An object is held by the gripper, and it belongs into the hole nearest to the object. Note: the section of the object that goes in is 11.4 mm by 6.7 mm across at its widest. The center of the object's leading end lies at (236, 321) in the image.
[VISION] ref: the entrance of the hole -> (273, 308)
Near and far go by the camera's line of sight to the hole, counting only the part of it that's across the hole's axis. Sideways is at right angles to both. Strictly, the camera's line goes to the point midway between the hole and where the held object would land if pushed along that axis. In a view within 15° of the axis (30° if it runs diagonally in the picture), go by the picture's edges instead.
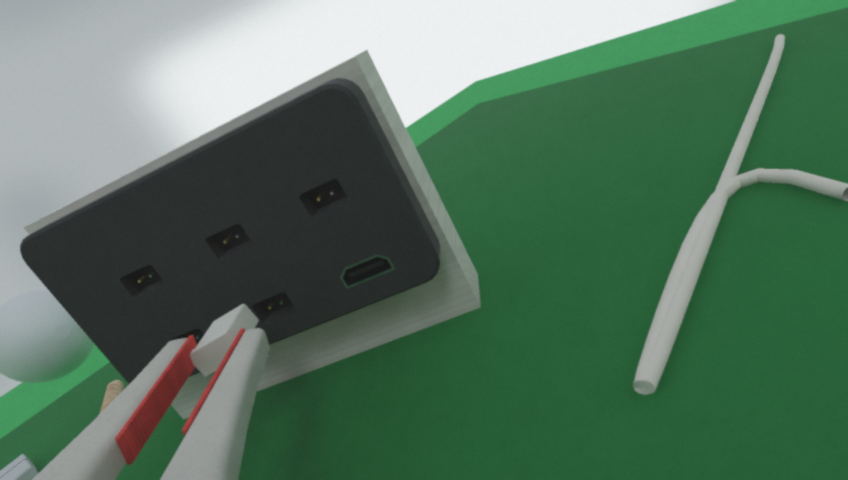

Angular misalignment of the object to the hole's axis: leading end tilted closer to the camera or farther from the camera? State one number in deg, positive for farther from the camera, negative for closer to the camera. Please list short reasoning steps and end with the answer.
If it were straight, the object would be seen about 39° from end-on
It's seen about 36° from end-on
Its back end leans 39 - 36 = 3° closer to the camera, so its leading end points farther from the camera
Final answer: 3
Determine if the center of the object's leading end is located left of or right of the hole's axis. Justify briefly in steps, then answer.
Leading end at (236, 321), hole at (273, 308)
Gap along the axis ≈ 11.9 mm
Pushed straight in, it lands at (250, 298)
Its miss has a component of 24.5 px left
Scale that way ≈ 3.43 px/mm
Offset = 24.5 / 3.43 = 7.1 mm
Final answer: Left
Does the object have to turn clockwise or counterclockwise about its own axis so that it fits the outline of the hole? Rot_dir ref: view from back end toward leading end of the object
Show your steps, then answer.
Across its leading end, its midline runs from (228, 312) to (244, 329)
Matched to the hole, that would run from (229, 311) to (242, 330)
So it's rolled about 7° counterclockwise
Final answer: Clockwise
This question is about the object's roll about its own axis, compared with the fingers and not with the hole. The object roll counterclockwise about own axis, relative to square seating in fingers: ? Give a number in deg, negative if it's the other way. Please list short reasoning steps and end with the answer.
Across its leading end, its midline runs from (228, 312) to (244, 329)
Square in the fingers, that would run from (232, 310) to (239, 331)
So it's rolled about 23° counterclockwise
Final answer: 23
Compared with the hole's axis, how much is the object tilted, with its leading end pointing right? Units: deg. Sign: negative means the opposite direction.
-1
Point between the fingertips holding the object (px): (221, 342)
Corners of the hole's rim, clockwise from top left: (250, 305), (284, 291), (297, 310), (263, 324)
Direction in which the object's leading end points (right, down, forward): [0.00, -0.39, 0.92]
